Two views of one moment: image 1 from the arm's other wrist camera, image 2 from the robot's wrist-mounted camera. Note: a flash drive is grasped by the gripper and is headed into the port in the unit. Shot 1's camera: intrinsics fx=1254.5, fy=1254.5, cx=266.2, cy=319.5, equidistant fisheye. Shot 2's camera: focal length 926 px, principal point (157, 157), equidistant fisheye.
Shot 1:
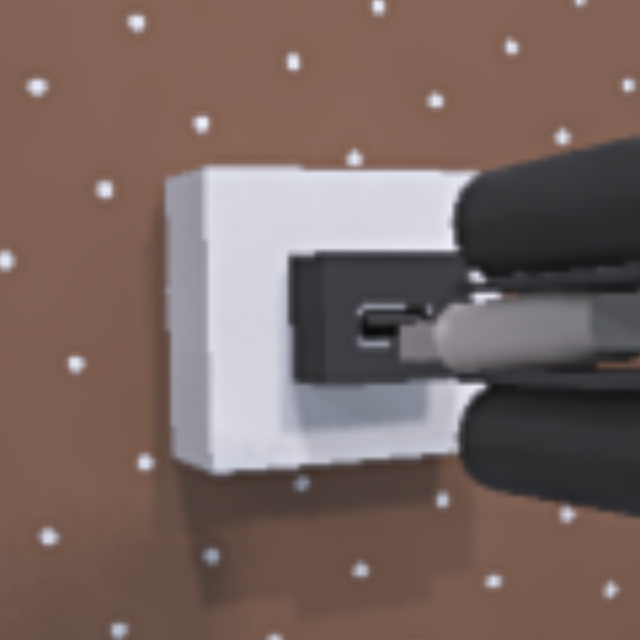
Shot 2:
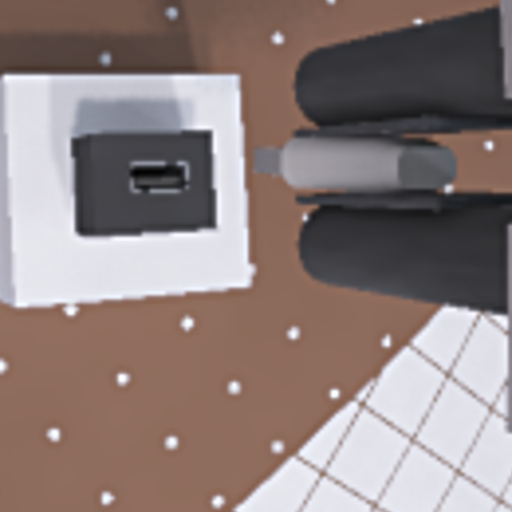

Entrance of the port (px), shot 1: (396, 324)
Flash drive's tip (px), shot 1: (439, 342)
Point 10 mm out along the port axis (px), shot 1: (426, 325)
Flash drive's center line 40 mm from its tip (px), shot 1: (623, 321)
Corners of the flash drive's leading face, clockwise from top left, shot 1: (398, 326), (477, 324), (479, 358), (400, 361)
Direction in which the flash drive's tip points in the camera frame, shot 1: [-0.36, 0.07, 0.93]
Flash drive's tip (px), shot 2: (283, 159)
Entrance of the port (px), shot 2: (159, 177)
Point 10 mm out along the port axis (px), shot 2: (178, 174)
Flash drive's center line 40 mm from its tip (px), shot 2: (422, 167)
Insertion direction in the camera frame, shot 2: [-0.36, 0.06, 0.93]
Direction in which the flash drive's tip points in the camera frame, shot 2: [-0.37, -0.03, 0.93]
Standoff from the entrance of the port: 32.9 mm
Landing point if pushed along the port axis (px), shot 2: (206, 169)
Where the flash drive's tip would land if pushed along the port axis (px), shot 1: (334, 334)
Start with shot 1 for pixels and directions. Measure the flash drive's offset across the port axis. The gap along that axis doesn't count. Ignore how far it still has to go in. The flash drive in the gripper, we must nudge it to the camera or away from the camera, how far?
Away from the camera, 10.6 mm.
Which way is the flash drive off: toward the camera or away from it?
Toward the camera, 10.6 mm.
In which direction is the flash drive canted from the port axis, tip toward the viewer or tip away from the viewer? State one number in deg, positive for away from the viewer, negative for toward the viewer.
0.9
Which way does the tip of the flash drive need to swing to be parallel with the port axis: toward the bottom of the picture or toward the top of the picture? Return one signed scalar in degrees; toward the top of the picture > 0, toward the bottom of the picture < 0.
5.1
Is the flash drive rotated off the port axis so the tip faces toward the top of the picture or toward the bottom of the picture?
Down
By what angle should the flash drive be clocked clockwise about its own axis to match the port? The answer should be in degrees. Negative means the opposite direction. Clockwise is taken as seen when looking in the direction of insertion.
-0.9
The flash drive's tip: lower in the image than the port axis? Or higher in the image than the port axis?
Lower
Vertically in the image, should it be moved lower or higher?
Higher
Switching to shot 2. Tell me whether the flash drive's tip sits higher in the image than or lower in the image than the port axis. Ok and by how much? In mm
Higher, 0.5 mm
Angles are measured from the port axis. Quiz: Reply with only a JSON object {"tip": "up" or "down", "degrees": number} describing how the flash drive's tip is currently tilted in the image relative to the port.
{"tip": "up", "degrees": 5.2}
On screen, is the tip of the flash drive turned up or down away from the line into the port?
up
